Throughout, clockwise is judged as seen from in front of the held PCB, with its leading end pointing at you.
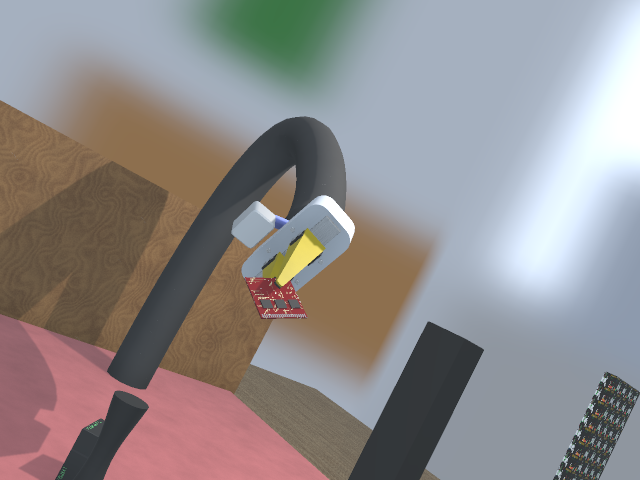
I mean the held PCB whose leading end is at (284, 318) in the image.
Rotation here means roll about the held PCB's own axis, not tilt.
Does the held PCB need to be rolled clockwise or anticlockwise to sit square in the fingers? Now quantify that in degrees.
clockwise, 25°
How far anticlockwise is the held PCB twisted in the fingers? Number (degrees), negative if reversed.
25
